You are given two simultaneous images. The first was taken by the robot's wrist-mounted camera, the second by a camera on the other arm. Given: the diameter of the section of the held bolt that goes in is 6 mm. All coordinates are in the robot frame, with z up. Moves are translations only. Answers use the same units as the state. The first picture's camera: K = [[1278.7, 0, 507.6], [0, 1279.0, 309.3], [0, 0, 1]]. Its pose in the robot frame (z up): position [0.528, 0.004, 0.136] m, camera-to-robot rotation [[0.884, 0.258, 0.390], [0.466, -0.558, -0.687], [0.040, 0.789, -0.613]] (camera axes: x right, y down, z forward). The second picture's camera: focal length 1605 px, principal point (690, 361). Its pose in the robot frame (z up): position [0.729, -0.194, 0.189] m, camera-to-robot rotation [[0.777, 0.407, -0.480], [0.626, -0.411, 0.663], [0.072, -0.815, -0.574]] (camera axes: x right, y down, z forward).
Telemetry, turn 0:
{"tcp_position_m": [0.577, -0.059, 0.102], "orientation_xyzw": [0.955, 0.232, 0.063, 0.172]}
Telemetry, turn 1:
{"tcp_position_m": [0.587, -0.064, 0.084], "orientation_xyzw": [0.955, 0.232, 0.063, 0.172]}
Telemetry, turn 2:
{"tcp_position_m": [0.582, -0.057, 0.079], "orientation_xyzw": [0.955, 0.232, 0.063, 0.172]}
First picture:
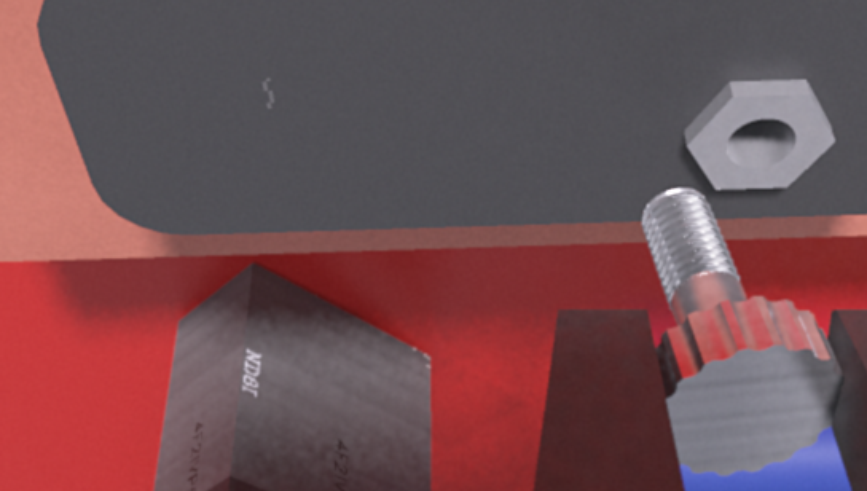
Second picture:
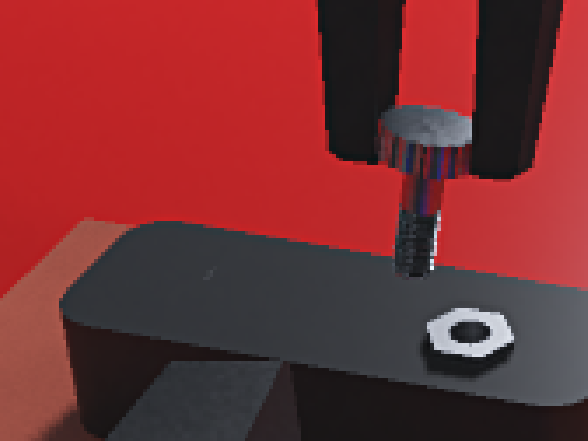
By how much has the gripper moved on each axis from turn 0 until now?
[0.005, 0.002, -0.023]

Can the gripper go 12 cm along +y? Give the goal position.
[0.582, 0.063, 0.079]

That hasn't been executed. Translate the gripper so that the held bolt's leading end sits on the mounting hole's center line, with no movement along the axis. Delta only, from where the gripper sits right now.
[0.008, 0.004, 0.000]
